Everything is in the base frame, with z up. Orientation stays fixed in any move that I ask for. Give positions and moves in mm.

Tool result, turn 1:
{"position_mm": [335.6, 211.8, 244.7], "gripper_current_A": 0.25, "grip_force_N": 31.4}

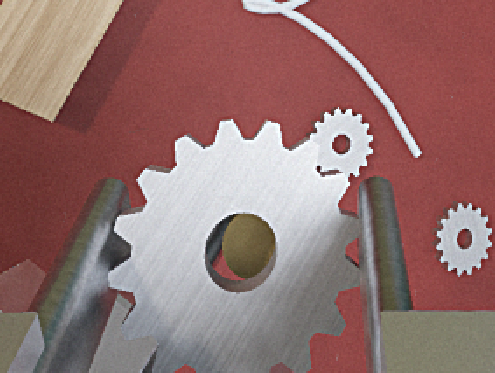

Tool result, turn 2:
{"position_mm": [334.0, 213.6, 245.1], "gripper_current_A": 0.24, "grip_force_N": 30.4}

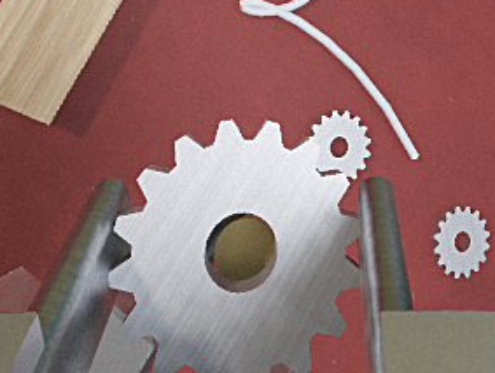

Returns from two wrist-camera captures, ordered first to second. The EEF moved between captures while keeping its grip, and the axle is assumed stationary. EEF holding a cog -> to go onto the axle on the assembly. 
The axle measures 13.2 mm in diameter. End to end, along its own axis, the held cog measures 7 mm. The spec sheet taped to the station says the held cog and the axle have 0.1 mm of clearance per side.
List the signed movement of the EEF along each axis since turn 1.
[-1.6, 1.8, 0.4]
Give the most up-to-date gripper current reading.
0.24 A
